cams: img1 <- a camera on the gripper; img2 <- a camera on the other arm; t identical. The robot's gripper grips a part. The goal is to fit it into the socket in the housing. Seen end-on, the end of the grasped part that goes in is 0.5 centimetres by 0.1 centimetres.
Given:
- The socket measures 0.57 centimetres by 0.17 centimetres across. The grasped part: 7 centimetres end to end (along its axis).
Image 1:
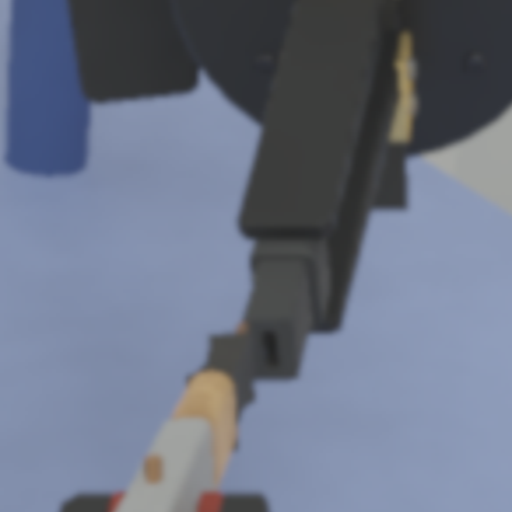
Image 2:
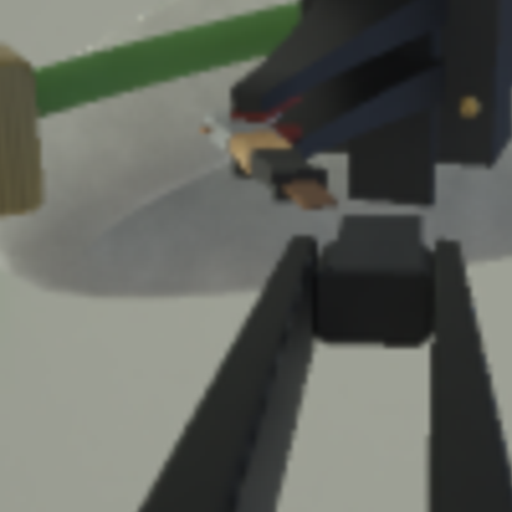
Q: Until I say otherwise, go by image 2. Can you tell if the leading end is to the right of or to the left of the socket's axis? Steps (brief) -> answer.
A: Leading end at (322, 206), socket at (382, 237)
Gap along the axis ≈ 10.1 mm
Pushed straight in, it lands at (315, 230)
Its miss has a component of 67.3 px to the left
Scale that way ≈ 7.72 px/mm
Offset = 67.3 / 7.72 = 8.7 mm
=> left

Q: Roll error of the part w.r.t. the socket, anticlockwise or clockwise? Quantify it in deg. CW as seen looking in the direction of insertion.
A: 0 deg

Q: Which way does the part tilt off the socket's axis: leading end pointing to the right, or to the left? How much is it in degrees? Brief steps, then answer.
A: Leading end at (322, 206)
50 mm back along its center line: (250, 140)
If it were straight, that would be at (349, 116)
The difference has a component of 91.3 px to the left
At about 5.76 px/mm, that's 91.3 / 5.76 = 15.9 mm
Its tail end leans asin(15.9 / 50) = 19° that way, so its leading end points to the right
=> 19 deg right

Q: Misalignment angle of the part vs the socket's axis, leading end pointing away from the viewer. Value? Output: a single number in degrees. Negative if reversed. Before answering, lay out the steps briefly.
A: Leading end at (322, 206)
50 mm back along its center line: (250, 140)
If it were straight, that would be at (349, 116)
The difference has a component of 40.2 px away from the viewer
At about 5.53 px/mm, that's 40.2 / 5.53 = 7.3 mm
Its tail end leans asin(7.3 / 50) = 8° that way, so its leading end points toward the viewer
=> -8
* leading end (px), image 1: (245, 338)
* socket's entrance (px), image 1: (270, 350)
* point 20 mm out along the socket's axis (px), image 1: (245, 446)
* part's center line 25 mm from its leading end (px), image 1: (218, 398)
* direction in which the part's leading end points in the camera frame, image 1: [-0.09, -0.18, 0.98]
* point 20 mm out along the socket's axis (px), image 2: (389, 190)
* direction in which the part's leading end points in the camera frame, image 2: [0.31, 0.23, -0.92]
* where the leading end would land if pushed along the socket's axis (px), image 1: (258, 294)

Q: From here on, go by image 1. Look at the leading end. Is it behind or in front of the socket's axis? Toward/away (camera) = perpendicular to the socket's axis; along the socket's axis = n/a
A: in front

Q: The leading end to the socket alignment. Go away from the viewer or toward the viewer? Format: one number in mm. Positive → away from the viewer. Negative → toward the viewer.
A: +8.1
